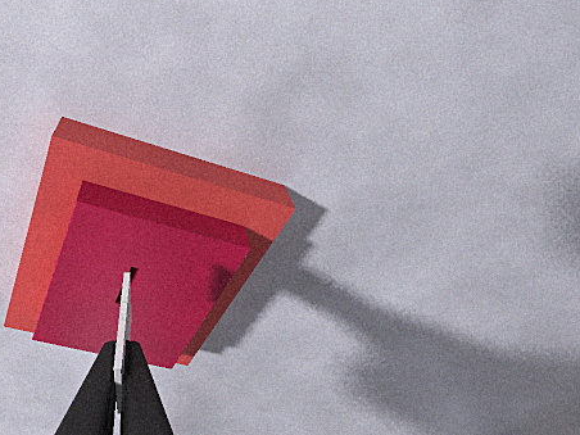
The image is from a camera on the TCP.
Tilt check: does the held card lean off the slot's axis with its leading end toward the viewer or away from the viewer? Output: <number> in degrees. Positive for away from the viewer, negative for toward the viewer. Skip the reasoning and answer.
0
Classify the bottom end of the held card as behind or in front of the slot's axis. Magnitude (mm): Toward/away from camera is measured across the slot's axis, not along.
In front, 26.8 mm
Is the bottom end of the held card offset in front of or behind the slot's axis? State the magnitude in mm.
In front, 26.8 mm
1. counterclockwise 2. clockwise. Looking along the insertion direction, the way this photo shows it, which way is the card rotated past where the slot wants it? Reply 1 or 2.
1
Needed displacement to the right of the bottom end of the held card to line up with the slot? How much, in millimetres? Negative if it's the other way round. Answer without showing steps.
-0.8
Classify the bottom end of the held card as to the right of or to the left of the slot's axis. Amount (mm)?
Right, 0.8 mm
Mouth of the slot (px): [126, 286]
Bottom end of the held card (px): [128, 295]
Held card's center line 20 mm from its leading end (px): [123, 350]
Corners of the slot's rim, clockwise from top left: [131, 266], [139, 268], [122, 304], [114, 302]
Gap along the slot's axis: 25.0 mm
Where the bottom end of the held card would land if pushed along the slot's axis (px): [132, 243]
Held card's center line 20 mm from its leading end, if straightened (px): [123, 350]
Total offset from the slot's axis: 26.8 mm
